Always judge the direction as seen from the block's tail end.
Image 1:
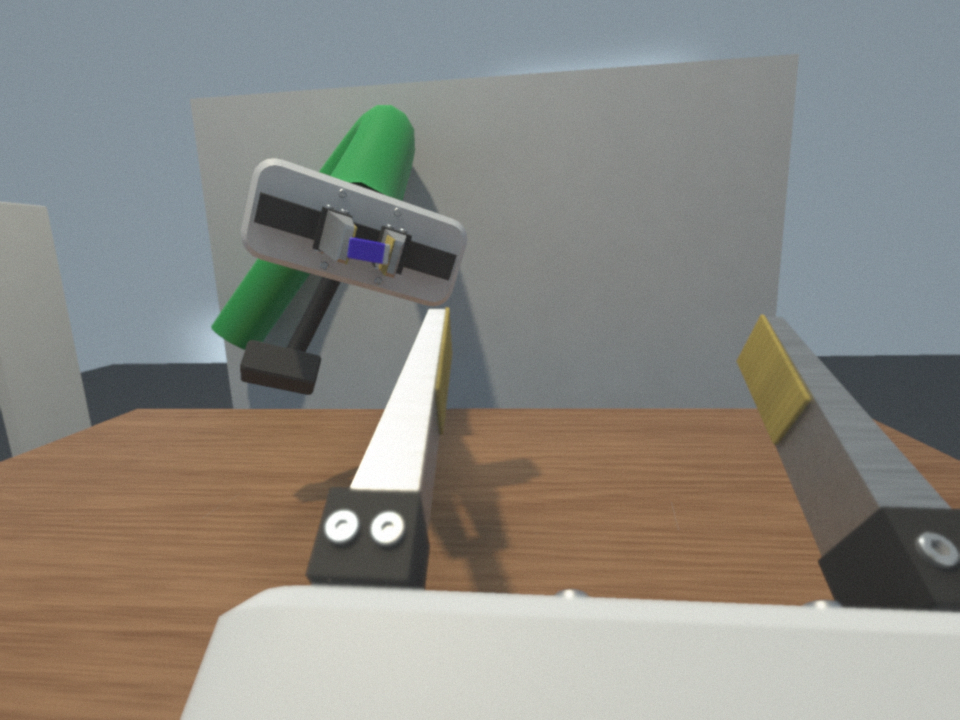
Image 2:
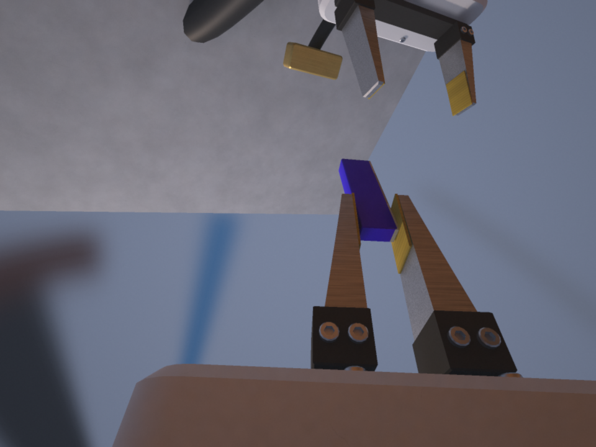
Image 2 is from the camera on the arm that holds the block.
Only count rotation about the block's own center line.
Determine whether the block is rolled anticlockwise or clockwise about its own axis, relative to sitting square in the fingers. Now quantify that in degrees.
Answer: 7° clockwise
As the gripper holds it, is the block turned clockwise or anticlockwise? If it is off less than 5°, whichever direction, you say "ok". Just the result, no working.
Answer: clockwise
